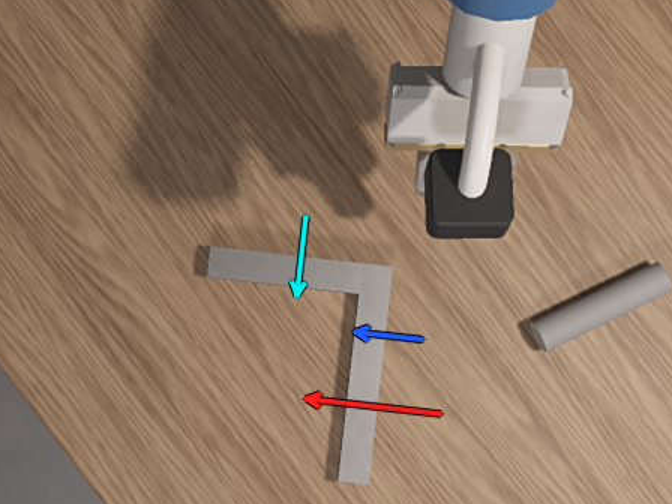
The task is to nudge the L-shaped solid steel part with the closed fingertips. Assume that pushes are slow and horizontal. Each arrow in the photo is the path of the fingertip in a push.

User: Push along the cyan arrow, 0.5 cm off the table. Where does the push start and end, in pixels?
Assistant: From [305, 217] to [297, 295]

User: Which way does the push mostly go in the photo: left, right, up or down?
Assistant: down

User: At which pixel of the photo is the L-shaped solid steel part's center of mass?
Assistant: [331, 331]

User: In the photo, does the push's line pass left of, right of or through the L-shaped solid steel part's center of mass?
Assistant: Left of it

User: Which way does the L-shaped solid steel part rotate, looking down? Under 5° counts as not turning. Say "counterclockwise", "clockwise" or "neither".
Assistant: counterclockwise
